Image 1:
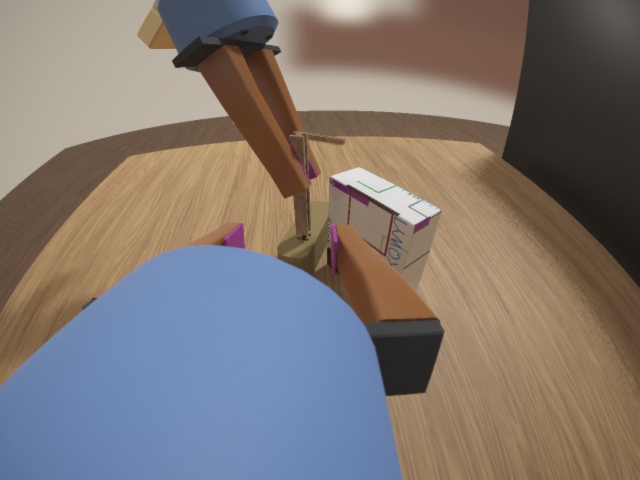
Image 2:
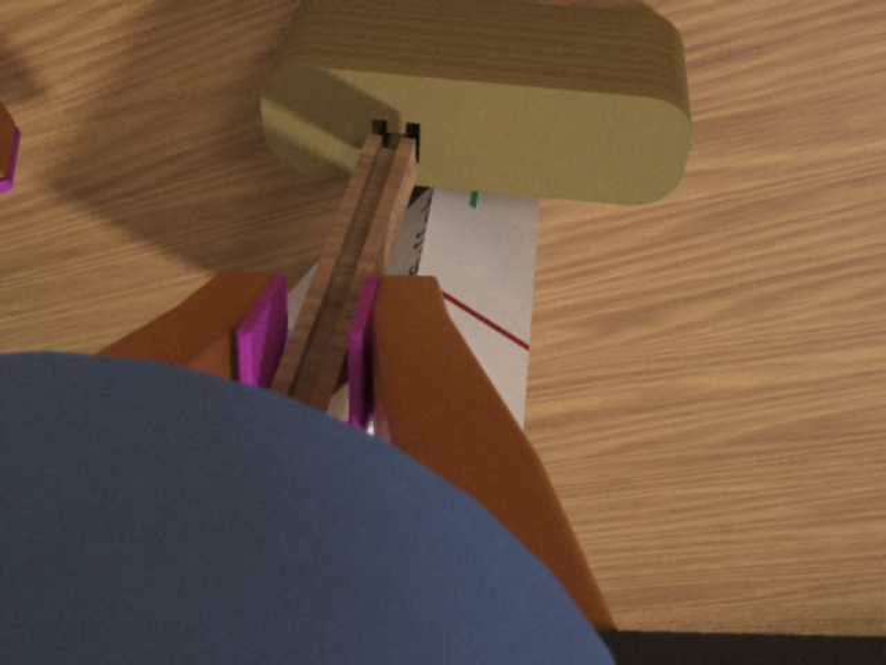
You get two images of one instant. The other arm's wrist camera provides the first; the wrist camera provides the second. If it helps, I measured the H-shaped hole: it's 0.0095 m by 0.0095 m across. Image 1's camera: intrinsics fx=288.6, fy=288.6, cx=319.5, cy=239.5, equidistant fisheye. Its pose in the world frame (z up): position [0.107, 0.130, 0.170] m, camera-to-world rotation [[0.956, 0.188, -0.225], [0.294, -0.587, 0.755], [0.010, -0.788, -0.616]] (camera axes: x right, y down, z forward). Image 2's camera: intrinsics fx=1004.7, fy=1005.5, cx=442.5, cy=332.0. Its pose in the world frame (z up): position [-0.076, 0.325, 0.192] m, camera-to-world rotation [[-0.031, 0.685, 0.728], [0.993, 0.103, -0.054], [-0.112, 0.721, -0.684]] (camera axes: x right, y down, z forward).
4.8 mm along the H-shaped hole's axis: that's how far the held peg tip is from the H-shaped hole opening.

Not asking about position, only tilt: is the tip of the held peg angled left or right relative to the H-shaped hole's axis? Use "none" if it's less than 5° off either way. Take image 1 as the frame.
none
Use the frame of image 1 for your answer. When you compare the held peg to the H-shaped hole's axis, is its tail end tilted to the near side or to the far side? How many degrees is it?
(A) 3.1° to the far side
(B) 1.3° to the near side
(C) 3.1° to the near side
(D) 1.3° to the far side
C
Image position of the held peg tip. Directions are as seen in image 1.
(303, 231)
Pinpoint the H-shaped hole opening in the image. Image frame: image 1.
(303, 236)
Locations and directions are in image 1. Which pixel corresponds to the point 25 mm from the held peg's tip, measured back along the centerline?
(302, 205)
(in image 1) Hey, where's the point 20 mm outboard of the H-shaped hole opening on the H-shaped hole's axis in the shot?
(303, 215)
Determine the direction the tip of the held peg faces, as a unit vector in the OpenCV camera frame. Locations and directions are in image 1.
[0.01, 0.75, 0.66]
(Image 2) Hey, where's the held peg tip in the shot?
(392, 156)
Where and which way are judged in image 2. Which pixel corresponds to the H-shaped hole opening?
(395, 141)
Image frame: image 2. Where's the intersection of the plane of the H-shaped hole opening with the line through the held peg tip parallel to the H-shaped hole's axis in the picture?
(395, 141)
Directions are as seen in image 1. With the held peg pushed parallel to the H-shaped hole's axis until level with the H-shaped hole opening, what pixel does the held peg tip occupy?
(303, 236)
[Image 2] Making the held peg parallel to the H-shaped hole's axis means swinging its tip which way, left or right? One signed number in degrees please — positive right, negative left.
-3.4
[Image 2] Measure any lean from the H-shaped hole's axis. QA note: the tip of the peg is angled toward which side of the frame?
Right
